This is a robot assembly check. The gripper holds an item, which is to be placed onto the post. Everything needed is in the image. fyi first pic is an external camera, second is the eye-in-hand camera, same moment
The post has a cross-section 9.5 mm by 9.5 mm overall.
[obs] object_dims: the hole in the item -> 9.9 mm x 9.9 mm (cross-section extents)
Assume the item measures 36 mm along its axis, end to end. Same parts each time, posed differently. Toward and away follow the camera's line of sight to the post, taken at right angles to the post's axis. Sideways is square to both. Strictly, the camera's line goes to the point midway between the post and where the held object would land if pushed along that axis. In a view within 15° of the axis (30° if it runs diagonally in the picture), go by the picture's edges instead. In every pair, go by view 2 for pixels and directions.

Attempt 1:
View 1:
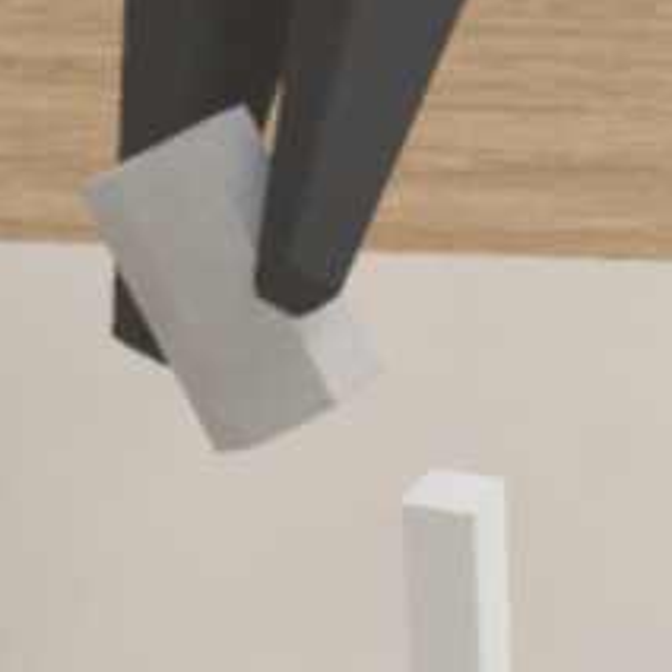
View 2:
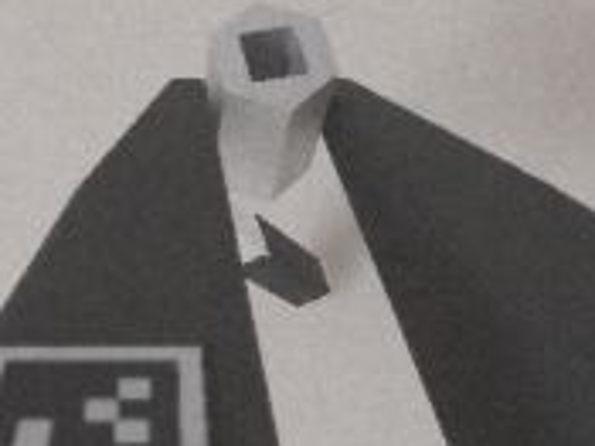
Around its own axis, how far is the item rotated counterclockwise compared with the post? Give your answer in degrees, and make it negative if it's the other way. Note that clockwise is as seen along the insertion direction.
-3

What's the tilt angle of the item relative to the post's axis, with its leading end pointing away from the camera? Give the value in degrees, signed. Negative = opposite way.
+19

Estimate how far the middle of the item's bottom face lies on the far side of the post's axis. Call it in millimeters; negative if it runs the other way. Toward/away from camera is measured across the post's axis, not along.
-11.4

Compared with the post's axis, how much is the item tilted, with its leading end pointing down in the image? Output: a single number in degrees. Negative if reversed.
+23

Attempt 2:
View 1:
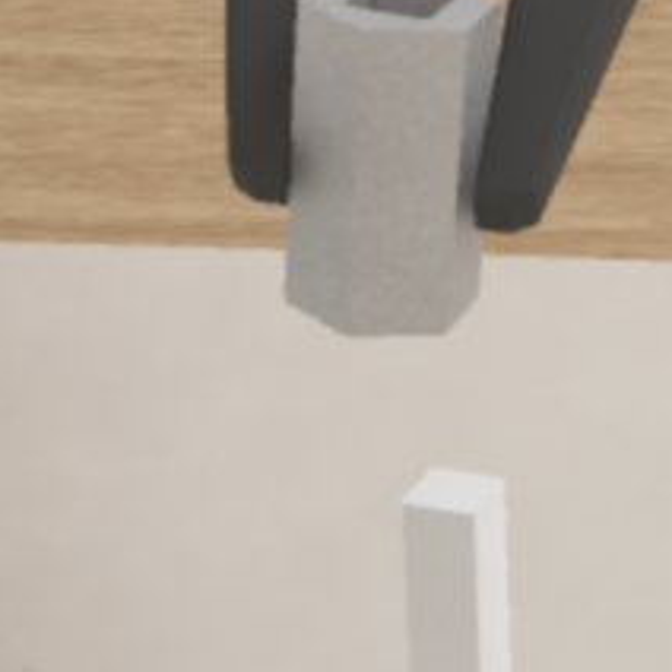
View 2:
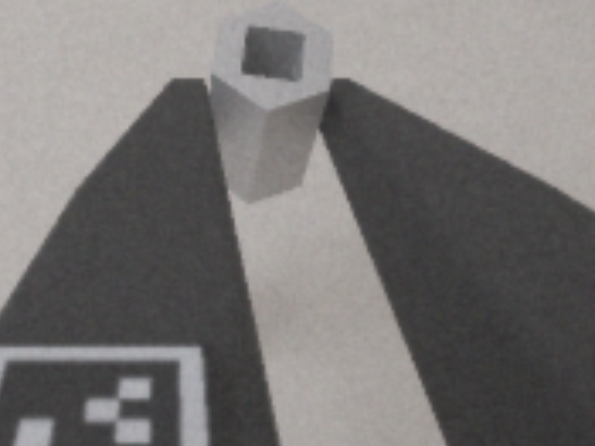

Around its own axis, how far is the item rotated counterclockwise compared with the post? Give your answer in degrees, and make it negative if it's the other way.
+4

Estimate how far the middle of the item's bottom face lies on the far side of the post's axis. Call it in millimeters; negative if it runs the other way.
+9.2

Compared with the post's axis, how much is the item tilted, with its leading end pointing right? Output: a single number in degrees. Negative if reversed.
+5

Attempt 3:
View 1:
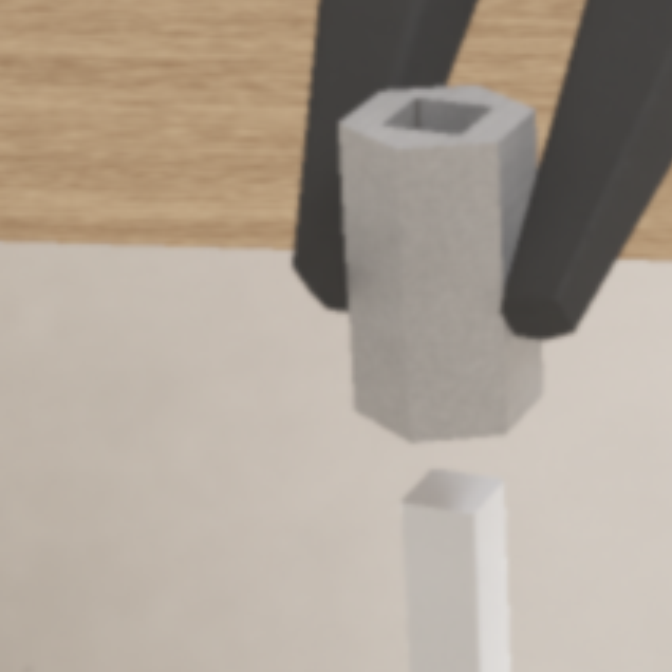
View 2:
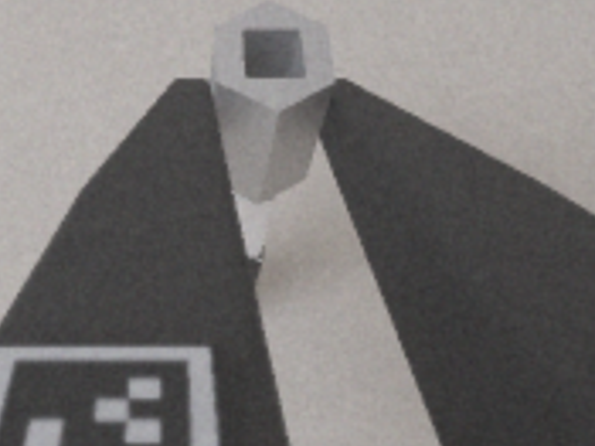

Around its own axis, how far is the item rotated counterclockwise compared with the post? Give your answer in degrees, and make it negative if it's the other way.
0

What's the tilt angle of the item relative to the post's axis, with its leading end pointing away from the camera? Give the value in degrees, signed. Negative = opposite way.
0

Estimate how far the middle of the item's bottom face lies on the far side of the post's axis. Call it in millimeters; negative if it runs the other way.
0.0

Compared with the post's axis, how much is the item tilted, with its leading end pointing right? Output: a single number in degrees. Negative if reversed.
0

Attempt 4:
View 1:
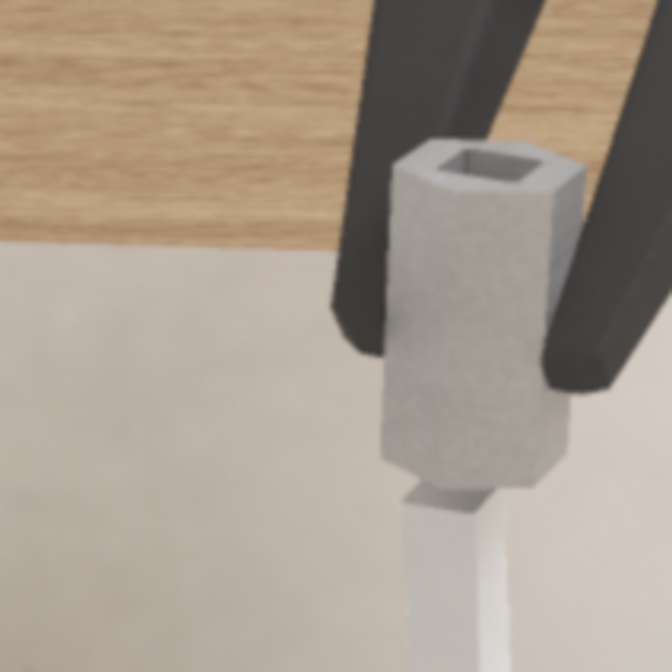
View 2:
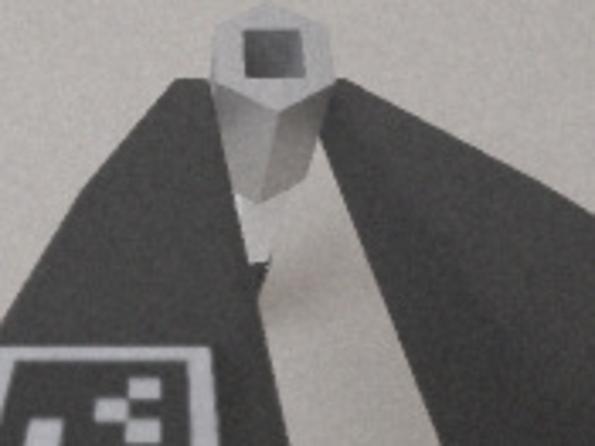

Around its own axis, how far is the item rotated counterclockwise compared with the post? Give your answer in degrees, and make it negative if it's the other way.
+2

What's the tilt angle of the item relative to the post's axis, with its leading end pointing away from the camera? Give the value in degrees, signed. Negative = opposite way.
+6

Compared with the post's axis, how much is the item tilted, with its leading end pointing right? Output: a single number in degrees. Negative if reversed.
+2

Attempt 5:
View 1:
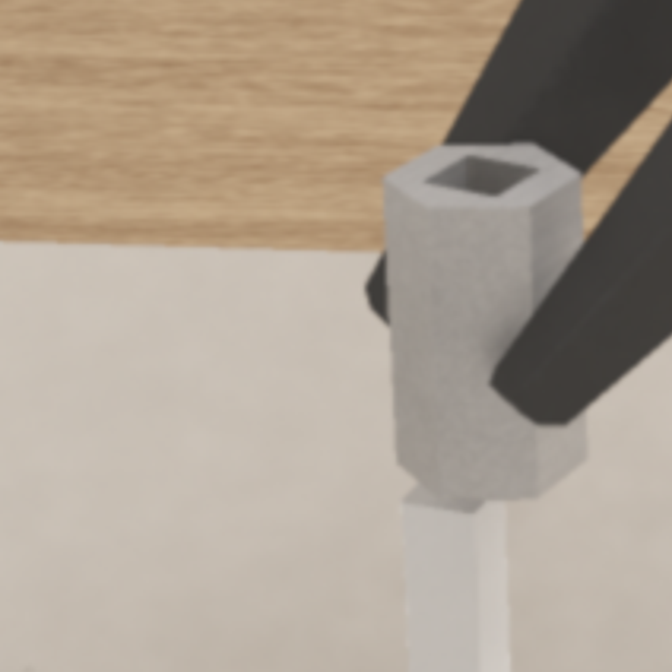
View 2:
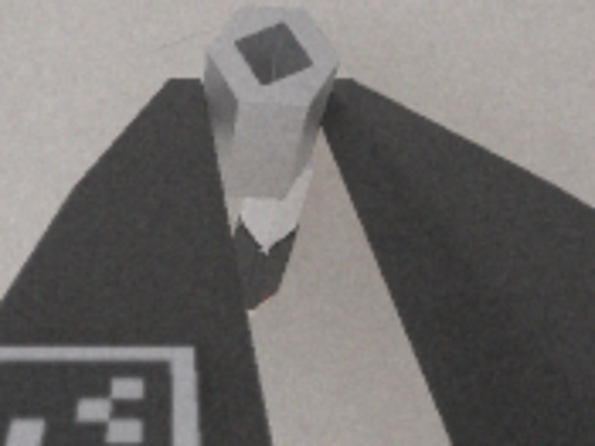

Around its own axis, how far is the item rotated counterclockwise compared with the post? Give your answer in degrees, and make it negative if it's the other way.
-9

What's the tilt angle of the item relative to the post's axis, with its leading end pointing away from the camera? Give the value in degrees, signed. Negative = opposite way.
0

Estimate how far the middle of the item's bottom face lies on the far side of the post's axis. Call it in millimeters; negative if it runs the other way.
-3.2

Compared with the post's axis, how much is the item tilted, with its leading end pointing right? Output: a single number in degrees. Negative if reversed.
0
